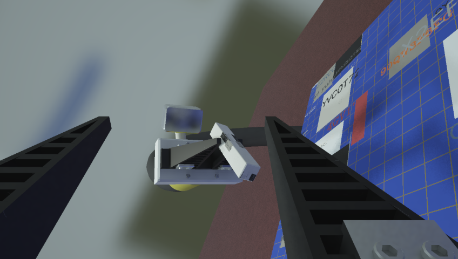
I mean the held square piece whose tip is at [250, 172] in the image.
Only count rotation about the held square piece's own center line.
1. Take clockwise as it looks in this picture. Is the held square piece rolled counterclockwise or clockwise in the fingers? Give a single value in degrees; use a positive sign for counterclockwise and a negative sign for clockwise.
-15.0
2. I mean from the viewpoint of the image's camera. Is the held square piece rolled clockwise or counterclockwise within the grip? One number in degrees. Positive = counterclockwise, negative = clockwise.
-15.0
